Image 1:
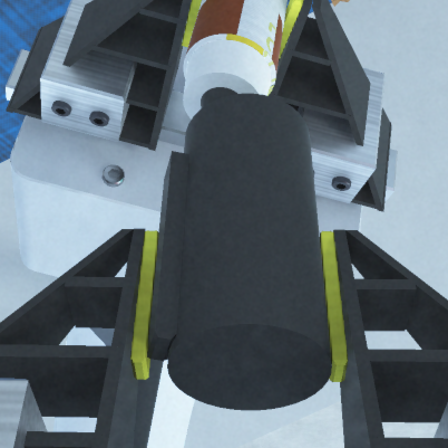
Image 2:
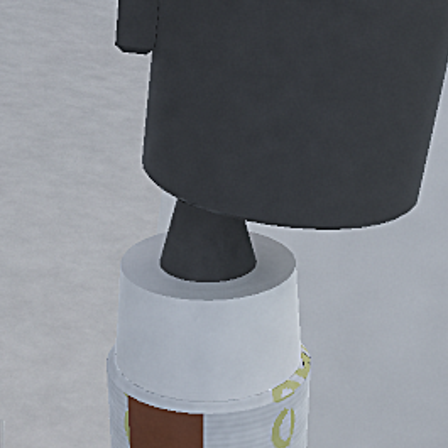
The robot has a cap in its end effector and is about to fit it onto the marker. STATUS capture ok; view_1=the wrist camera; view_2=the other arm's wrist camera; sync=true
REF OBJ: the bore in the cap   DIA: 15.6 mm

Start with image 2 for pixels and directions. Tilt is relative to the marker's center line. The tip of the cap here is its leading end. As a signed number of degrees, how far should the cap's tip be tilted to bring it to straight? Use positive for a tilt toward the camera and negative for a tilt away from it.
-2°

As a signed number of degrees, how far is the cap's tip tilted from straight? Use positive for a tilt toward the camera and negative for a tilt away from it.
+2°

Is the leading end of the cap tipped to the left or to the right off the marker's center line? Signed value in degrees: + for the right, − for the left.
-7

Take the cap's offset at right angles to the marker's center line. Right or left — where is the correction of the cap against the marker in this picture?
Left

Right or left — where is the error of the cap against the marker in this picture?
Right
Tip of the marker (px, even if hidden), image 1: (217, 125)
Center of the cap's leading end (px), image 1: (247, 141)
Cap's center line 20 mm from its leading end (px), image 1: (248, 241)
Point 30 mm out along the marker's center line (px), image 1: (183, 282)
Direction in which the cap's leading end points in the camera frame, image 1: [0.03, -0.71, 0.70]
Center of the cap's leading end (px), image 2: (279, 179)
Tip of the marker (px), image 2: (207, 195)
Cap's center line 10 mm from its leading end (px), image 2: (302, 30)
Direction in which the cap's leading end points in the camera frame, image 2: [-0.10, 0.86, 0.50]
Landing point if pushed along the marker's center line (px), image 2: (278, 196)
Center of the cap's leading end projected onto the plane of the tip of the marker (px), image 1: (248, 135)
